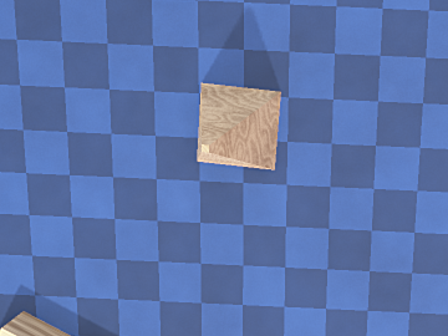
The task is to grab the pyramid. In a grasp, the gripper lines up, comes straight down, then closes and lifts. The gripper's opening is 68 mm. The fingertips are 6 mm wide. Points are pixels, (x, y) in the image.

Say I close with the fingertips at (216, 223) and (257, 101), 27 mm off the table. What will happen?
It's held firmly, and lifts cleanly.
